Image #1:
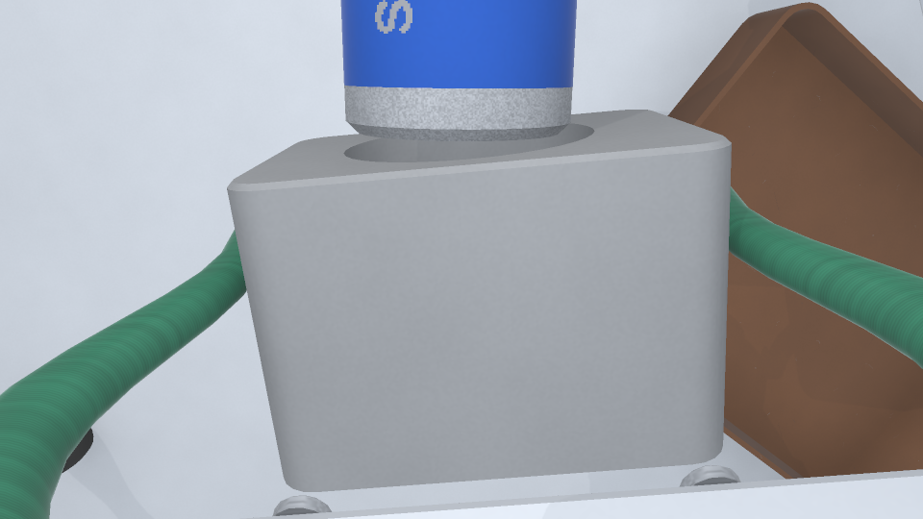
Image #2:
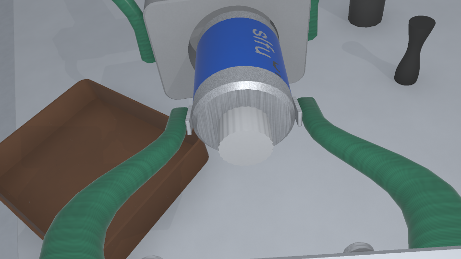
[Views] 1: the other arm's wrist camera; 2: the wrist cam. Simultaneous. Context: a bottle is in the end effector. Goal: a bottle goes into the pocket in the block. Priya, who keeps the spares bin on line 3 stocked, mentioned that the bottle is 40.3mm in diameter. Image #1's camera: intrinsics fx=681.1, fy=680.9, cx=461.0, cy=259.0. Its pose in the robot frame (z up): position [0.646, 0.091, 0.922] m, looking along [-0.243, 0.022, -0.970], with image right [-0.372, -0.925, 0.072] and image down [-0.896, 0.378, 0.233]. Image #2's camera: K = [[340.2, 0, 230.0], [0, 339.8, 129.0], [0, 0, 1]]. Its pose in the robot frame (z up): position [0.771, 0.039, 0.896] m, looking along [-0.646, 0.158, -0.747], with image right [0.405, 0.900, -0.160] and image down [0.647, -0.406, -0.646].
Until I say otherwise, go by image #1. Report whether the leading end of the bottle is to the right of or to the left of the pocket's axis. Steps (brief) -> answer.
Leading end at (458, 131), pocket at (468, 139)
Gap along the axis ≈ 2.0 mm
Pushed straight in, it lands at (459, 142)
Its miss has a component of 9.3 px to the left
Scale that way ≈ 5.41 px/mm
Offset = 9.3 / 5.41 = 1.7 mm
So: left
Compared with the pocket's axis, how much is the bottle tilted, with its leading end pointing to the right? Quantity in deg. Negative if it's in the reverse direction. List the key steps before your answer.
Leading end at (458, 131)
20 mm back along its center line: (458, 15)
If it were straight, that would be at (447, 15)
The difference has a component of 11.2 px to the right
At about 5.75 px/mm, that's 11.2 / 5.75 = 1.9 mm
Its tail end leans asin(1.9 / 20) = 5° that way, so its leading end points to the left
So: -5
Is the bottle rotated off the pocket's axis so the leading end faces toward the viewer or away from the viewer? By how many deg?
2 degrees toward
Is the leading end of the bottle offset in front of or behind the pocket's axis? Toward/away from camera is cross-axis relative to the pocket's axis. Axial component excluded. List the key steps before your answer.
Image #1: leading end at (458, 131), pocket at (468, 139)
Image #2: leading end at (237, 46), pocket at (234, 49)
Let g be the gap along the axis, d the offset away from image #1's camera, and s the offset to the right in image #1
s ≈ -1.7 mm
In image #1 it looks 1.6 mm out along the axis: 0.99 g + 0.13 d = 1.6
In image #2 it looks -1.0 mm out along the axis: 0.53 g + 0.84 d - 0.1 s = -1.0
Solving: g = 2.0 mm, d = -2.6 mm
So: in front
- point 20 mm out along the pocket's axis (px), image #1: (458, 26)
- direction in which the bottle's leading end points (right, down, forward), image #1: [-0.01, 0.96, 0.27]
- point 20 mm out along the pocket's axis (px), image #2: (239, 72)
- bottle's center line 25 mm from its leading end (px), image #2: (240, 78)
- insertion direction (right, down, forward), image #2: [-0.12, -0.69, 0.71]
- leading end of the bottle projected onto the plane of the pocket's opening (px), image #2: (237, 44)
